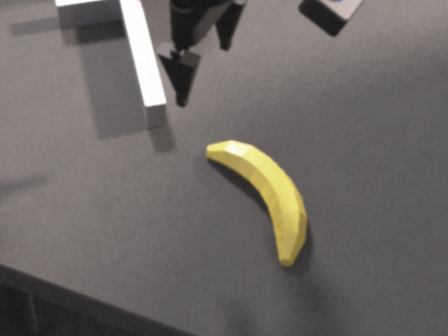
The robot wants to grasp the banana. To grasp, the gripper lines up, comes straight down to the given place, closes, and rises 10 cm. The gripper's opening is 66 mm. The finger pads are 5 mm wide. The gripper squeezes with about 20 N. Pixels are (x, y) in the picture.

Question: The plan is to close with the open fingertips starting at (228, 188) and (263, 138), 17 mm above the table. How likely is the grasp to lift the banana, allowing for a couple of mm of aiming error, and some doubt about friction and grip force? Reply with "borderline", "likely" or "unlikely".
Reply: borderline
